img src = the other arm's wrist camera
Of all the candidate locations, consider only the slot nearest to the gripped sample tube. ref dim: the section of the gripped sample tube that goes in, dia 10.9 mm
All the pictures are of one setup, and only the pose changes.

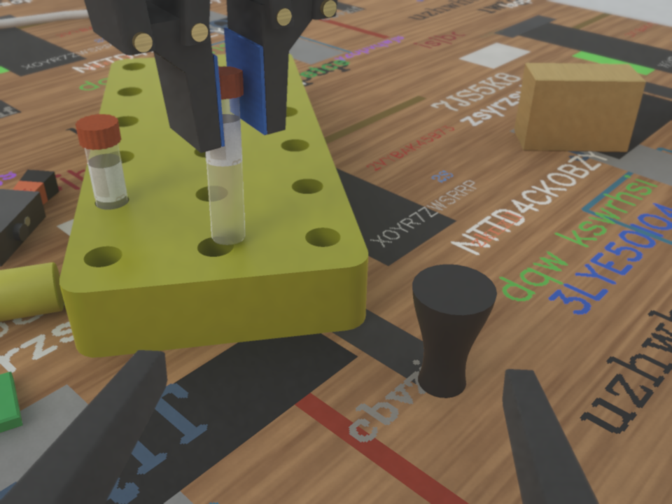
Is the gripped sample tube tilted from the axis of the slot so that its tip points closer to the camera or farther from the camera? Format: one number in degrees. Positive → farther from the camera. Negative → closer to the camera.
-8

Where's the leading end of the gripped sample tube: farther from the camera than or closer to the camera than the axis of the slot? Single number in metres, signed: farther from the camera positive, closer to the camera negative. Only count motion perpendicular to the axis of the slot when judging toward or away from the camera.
0.0027

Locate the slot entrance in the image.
(215, 246)

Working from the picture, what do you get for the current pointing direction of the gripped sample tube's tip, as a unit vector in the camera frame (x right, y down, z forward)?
[-0.01, 0.90, 0.43]

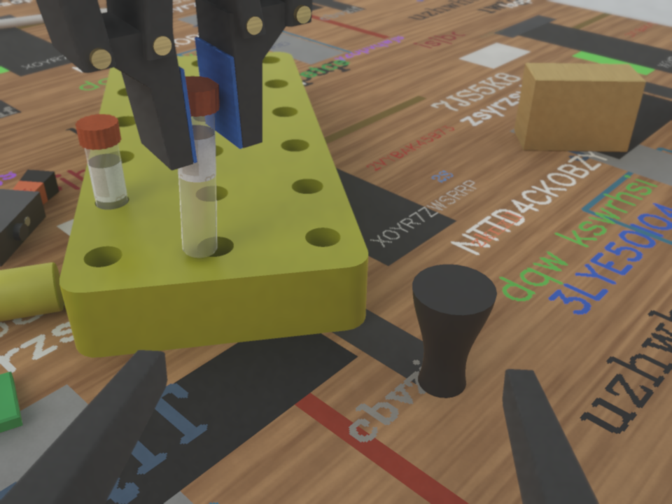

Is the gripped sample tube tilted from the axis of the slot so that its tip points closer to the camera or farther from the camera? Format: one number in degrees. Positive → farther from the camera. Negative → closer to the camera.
-1

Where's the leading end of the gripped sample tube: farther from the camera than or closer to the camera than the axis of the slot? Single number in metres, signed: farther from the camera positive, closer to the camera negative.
-0.0028

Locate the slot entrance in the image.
(215, 246)

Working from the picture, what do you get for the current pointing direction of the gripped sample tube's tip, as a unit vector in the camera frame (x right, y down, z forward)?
[-0.07, 0.84, 0.53]

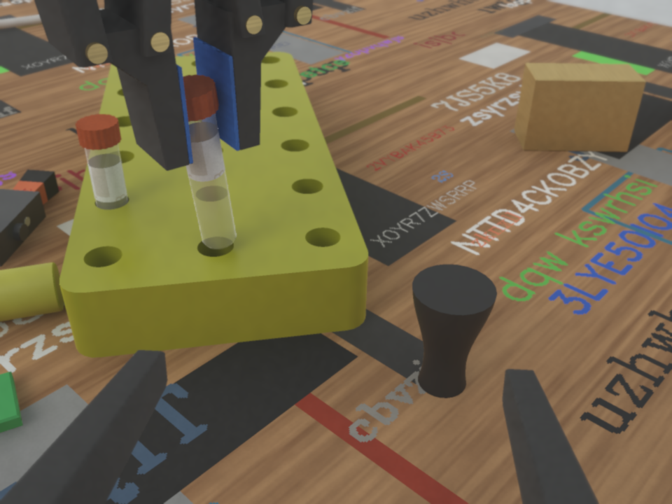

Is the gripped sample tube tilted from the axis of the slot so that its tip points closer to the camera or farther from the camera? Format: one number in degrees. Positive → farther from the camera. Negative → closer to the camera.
6

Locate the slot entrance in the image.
(215, 246)

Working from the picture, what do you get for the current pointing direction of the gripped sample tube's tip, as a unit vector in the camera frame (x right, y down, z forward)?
[0.04, 0.75, 0.66]
